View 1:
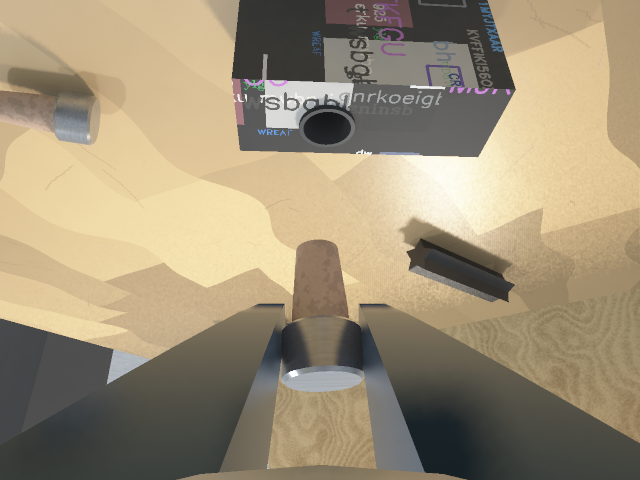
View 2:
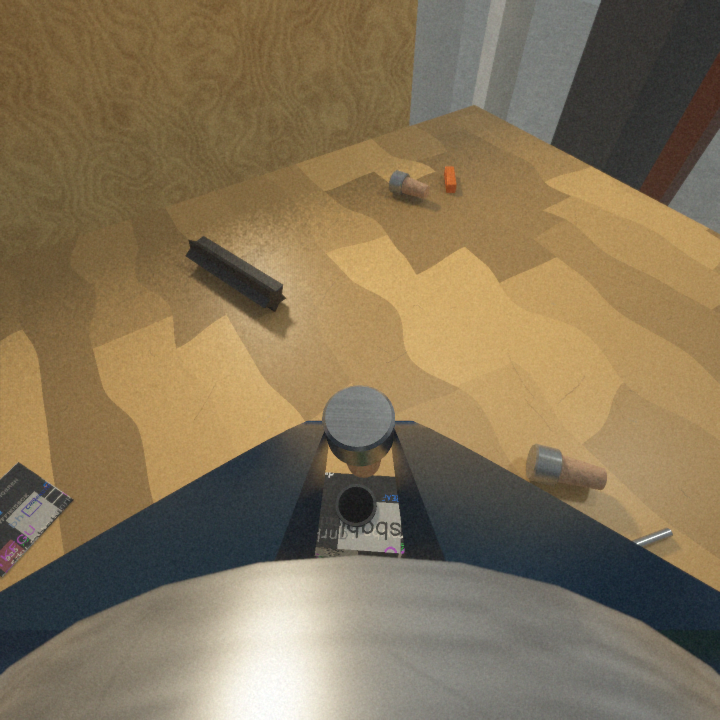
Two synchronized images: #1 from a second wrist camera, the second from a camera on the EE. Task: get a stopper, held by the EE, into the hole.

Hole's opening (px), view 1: [327, 129]
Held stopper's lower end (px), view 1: [317, 250]
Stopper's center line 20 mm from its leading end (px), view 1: [320, 315]
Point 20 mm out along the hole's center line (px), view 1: [329, 178]
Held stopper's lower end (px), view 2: [363, 461]
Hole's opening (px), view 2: [356, 504]
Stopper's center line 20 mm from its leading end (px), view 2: [361, 439]
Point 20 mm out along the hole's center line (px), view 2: [354, 489]
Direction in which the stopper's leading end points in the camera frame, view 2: [0.05, 0.56, 0.83]
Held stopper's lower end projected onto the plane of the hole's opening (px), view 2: [365, 498]
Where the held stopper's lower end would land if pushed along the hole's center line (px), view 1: [314, 134]
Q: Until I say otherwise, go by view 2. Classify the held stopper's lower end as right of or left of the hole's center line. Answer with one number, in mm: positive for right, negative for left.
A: +4
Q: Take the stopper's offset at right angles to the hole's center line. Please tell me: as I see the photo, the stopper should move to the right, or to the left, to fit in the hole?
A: To the left
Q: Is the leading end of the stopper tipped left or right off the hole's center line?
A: Right
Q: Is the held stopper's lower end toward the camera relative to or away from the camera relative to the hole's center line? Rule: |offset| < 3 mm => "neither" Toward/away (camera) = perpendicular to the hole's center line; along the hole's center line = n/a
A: neither
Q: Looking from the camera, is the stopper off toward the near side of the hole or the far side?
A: Far side
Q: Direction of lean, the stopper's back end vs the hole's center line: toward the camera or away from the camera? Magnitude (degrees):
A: Toward, 2°
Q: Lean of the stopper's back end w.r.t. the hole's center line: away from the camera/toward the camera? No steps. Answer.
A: Toward
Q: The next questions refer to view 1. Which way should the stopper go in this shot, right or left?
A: It should go right.
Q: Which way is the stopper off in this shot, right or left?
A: It's off to the left.
